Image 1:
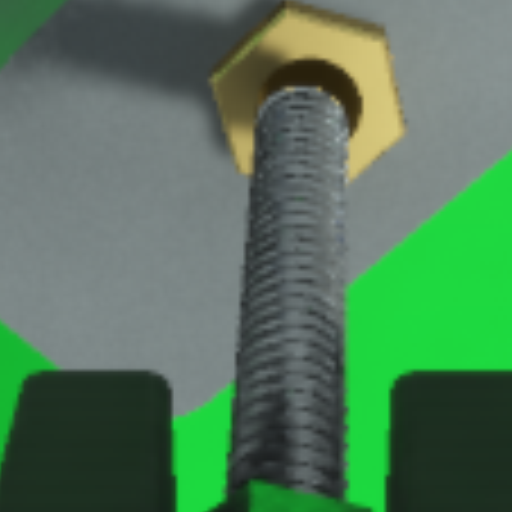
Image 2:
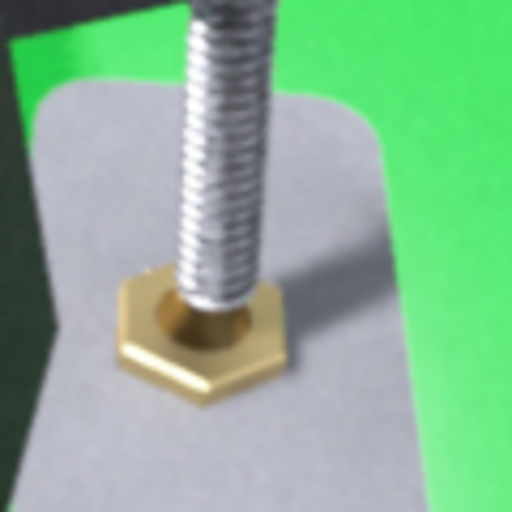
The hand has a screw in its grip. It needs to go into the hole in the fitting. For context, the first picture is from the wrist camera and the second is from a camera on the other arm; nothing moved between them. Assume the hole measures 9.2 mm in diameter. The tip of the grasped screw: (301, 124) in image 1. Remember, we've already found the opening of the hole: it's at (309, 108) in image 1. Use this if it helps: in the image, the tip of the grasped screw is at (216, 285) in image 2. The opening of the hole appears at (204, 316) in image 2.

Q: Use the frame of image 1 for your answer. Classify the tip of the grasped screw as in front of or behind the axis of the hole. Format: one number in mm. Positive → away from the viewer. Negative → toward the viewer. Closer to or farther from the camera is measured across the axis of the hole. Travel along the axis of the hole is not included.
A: -0.3
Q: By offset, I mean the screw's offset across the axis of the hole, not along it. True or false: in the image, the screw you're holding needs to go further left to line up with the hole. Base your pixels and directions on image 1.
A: False
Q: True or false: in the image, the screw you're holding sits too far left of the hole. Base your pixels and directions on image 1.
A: True
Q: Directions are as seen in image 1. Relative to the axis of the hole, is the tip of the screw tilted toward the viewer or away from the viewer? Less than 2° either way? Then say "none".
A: toward
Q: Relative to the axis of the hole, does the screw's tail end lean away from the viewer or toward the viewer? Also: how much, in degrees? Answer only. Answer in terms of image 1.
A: 8° away
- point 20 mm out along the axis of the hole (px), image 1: (313, 213)
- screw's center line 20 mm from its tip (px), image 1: (295, 269)
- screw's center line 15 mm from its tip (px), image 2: (224, 155)
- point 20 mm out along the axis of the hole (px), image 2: (233, 162)
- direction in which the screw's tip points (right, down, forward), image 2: [-0.13, 0.84, 0.53]
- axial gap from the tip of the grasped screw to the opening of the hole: 3.9 mm
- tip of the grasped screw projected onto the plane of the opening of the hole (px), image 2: (211, 313)
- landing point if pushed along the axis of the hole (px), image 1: (301, 106)
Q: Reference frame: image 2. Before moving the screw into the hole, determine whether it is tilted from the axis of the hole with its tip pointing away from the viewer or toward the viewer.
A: toward
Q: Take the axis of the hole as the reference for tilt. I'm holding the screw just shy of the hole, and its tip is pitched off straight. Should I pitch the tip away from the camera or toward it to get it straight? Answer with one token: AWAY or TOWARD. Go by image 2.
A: AWAY
